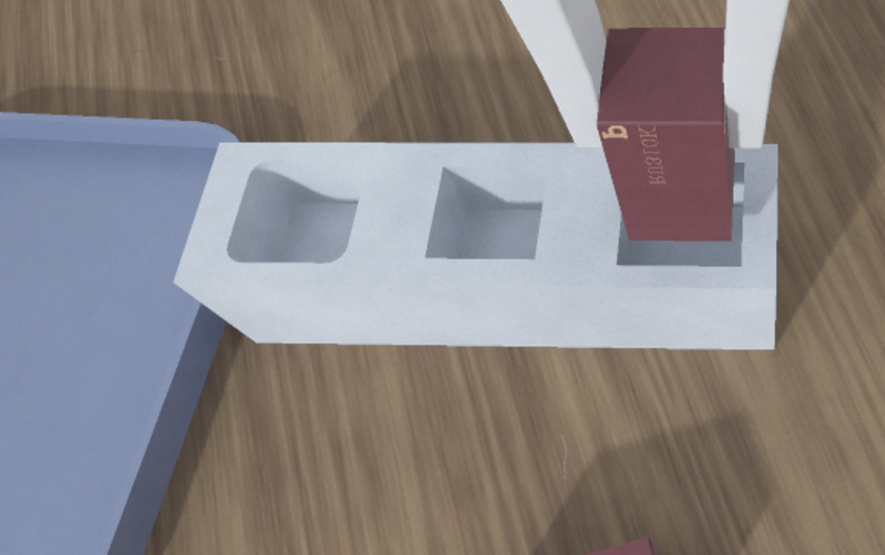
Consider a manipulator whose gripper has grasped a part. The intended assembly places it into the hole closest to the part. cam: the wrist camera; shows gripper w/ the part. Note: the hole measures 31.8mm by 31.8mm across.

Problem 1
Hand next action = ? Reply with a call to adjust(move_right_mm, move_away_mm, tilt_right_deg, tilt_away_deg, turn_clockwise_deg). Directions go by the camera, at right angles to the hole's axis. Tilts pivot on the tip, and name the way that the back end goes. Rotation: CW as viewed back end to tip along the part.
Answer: adjust(-0.9, 0.6, 0, 0, 0)
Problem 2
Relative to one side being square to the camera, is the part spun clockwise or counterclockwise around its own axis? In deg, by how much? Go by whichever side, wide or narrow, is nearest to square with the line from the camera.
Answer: 11° clockwise
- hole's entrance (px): (682, 212)
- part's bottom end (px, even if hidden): (683, 199)
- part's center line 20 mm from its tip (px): (675, 147)
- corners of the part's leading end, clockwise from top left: (638, 159), (733, 159), (729, 240), (631, 240)
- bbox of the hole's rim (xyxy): [616, 162, 744, 266]
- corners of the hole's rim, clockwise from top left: (626, 162), (744, 162), (741, 266), (616, 265)
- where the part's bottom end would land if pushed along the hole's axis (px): (685, 214)
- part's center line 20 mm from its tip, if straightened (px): (675, 147)
